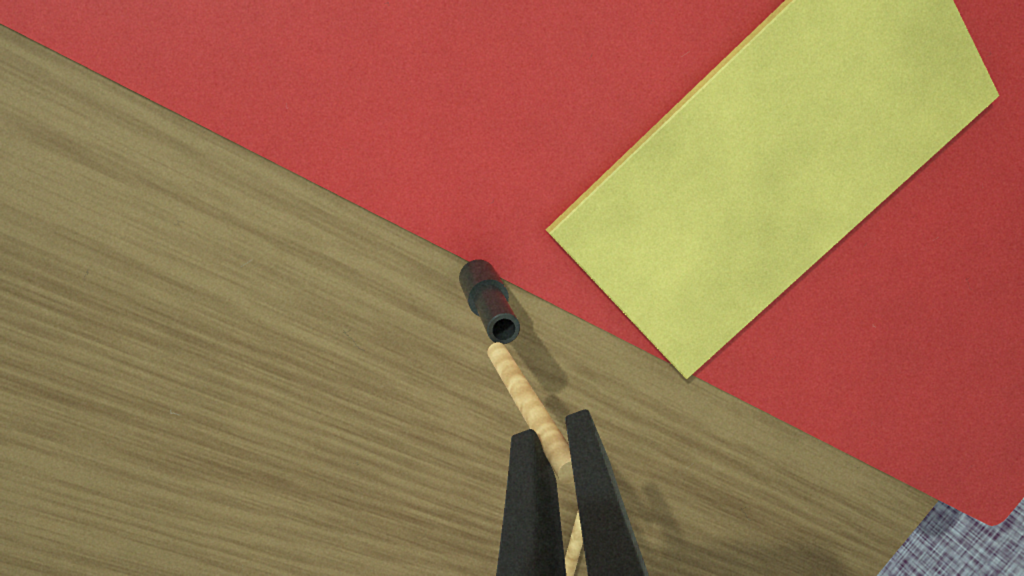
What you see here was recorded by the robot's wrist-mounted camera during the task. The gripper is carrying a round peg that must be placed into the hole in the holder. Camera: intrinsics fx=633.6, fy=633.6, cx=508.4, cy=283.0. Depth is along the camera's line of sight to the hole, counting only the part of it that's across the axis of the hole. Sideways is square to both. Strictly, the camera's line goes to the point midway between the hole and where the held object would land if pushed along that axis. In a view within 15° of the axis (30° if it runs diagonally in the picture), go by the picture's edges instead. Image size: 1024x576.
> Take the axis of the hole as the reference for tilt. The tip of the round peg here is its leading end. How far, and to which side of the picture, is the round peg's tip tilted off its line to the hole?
4° to the left

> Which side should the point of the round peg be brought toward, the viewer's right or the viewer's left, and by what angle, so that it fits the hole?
The viewer's right, 4°

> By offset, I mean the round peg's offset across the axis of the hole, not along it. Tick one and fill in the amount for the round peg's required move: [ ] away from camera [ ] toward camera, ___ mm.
Toward camera, 4.9 mm

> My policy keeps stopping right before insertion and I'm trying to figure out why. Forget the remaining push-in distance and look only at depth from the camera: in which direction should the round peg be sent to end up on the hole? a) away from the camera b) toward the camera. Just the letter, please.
b

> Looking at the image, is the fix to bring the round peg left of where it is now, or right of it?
The fix is to bring it right.

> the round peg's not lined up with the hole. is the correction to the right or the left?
to the right

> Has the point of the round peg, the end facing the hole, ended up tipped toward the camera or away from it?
Toward the camera

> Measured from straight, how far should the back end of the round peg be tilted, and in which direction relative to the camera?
2°, toward the camera
